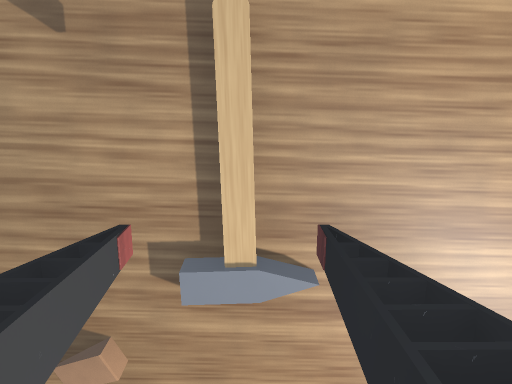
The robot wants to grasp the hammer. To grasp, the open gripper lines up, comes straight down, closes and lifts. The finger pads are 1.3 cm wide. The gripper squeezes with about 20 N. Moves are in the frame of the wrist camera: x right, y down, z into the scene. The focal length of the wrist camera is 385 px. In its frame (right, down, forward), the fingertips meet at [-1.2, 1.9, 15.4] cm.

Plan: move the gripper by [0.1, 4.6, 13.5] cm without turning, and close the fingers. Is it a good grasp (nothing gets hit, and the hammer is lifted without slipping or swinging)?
No
